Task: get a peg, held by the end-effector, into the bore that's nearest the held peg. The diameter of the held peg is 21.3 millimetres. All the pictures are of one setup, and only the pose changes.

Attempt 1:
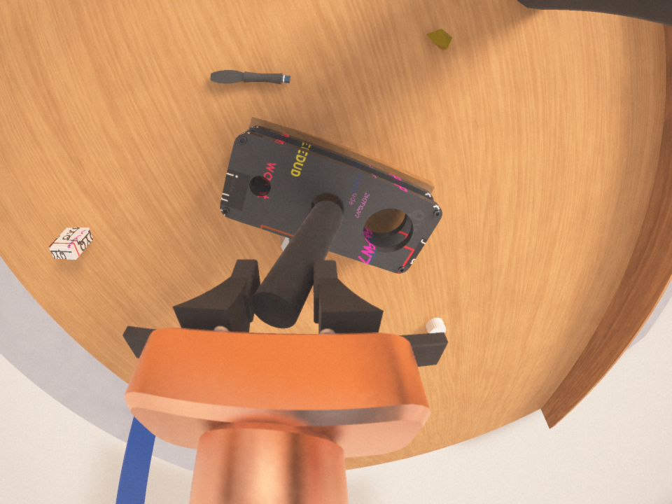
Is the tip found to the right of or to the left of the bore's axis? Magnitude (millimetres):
1 mm right
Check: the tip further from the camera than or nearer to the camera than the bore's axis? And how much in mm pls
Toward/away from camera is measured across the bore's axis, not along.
2 mm further
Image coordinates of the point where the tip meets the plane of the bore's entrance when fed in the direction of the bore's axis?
(327, 211)

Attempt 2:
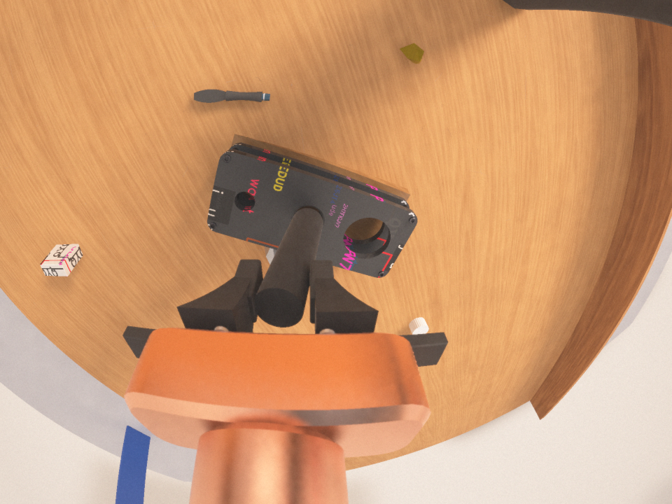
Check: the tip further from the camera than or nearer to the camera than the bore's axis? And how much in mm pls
4 mm nearer
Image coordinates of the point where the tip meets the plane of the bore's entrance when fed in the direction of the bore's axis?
(308, 215)

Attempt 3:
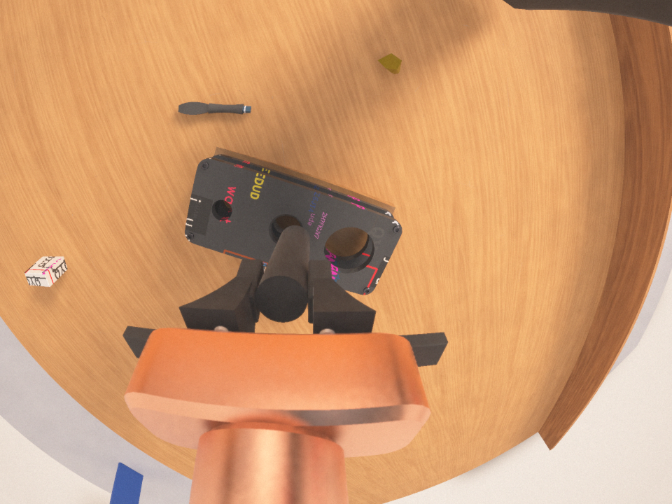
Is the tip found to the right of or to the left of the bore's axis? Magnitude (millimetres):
7 mm right
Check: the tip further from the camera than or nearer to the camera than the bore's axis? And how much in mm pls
5 mm further
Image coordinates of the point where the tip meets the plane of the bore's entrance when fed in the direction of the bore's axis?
(295, 239)

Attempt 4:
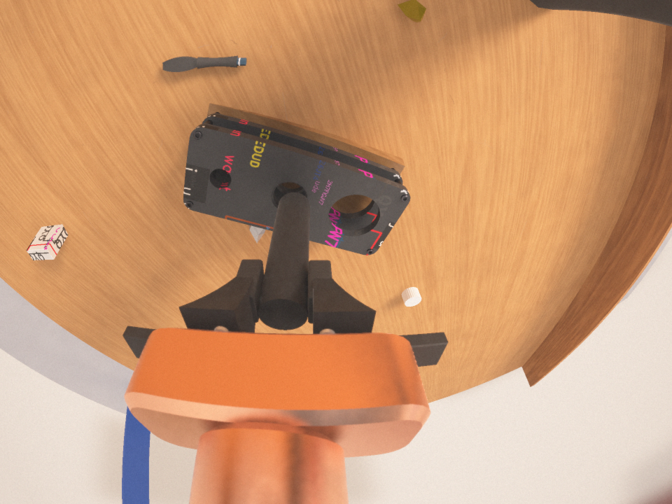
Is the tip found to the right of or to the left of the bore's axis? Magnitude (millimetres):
4 mm right
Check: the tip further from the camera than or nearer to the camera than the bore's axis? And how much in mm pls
5 mm further
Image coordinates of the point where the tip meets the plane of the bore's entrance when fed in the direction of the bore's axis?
(294, 203)
